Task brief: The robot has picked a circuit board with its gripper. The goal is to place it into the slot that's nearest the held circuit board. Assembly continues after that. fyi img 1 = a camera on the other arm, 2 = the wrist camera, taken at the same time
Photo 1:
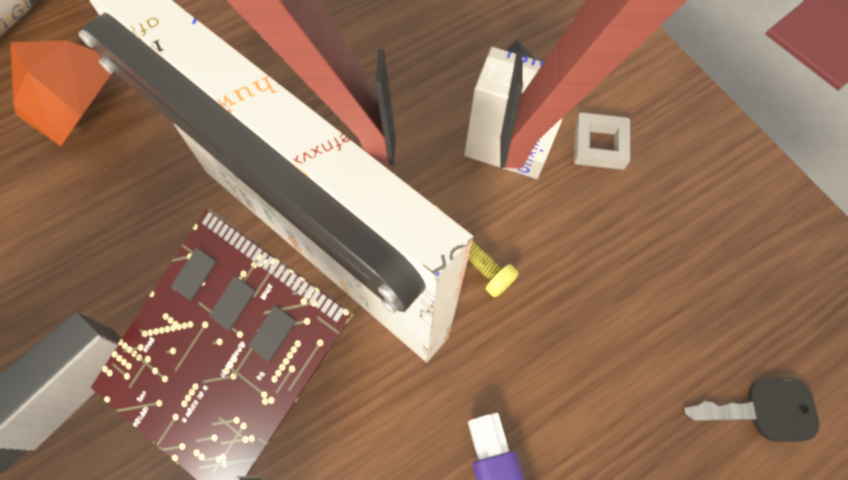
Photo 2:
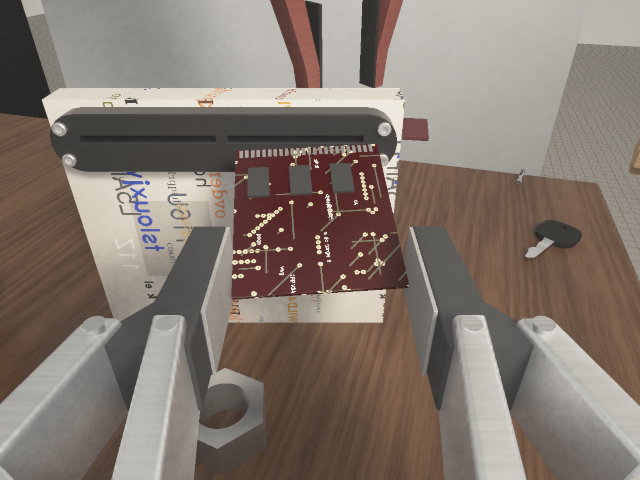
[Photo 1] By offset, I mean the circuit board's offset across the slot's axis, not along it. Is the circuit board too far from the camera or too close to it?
Too close to the camera, by 3.3 mm.
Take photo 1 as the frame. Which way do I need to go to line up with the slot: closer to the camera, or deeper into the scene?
Deeper into the scene.
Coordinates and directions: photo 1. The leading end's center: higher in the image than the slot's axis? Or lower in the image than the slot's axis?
Lower
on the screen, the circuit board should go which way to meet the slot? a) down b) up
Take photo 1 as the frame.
b
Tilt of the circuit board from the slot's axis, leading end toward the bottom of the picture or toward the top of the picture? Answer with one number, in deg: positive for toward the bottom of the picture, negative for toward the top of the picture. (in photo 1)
-12
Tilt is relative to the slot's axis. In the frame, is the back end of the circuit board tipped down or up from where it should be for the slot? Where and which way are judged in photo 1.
down
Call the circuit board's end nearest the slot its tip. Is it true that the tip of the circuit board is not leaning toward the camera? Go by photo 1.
No
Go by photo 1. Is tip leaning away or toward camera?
toward
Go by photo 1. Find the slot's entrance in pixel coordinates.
(298, 218)
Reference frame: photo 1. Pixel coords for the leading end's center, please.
(277, 259)
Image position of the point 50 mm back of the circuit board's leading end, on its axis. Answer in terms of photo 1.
(176, 414)
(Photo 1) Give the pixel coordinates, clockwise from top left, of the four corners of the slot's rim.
(233, 162), (367, 275), (368, 278), (235, 166)
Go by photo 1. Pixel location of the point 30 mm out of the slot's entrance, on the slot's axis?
(217, 297)
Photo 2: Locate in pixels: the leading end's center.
(307, 148)
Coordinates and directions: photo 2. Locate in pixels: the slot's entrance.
(295, 139)
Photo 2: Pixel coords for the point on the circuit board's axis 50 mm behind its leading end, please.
(318, 264)
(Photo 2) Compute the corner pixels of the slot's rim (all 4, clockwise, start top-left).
(227, 136), (363, 136), (362, 142), (228, 142)
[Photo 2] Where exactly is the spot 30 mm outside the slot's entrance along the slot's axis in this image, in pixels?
(291, 174)
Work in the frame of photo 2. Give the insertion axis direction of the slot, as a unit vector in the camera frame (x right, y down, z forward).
[0.00, -0.56, 0.83]
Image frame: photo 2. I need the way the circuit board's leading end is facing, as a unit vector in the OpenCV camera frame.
[-0.09, -0.80, 0.59]
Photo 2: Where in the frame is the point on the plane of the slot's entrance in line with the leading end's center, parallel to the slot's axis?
(307, 135)
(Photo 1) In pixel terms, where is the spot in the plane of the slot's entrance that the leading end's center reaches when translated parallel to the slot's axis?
(310, 227)
